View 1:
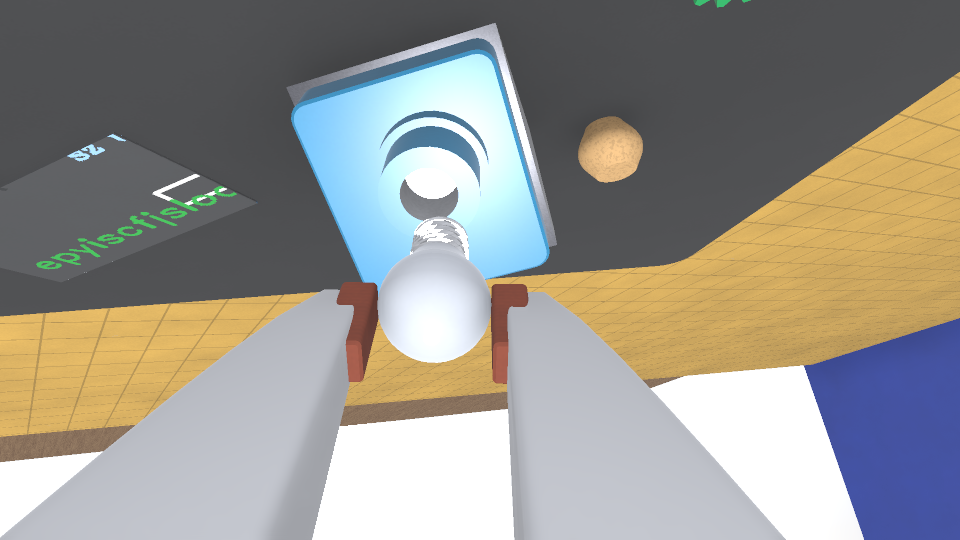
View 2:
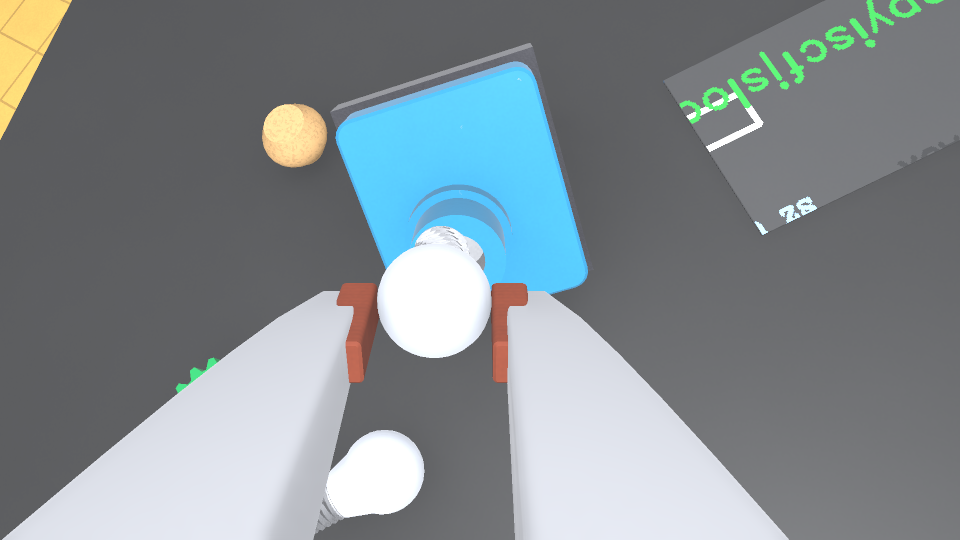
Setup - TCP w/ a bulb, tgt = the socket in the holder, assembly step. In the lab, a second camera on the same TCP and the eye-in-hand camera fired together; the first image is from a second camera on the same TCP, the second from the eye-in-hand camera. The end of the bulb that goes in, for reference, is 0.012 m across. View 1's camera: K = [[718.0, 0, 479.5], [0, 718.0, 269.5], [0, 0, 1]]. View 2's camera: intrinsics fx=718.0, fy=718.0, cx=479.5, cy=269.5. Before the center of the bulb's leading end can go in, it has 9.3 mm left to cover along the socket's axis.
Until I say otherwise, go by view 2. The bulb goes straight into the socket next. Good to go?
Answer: Not yet. Shift the bulb 0.0036 m right and 0.0057 m to the far side. Then slide it straight in.
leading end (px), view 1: [440, 240]
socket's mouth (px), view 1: [429, 195]
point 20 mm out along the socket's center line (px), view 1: [423, 238]
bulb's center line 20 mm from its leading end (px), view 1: [436, 290]
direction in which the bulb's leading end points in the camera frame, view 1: [0.00, -0.51, 0.86]
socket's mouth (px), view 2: [457, 261]
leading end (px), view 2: [441, 250]
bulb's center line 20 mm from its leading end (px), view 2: [436, 289]
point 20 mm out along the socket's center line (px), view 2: [454, 298]
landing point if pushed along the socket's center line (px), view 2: [443, 236]
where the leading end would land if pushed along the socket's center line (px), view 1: [442, 220]
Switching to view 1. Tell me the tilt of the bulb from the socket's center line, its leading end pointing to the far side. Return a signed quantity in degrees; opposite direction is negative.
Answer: 0.0
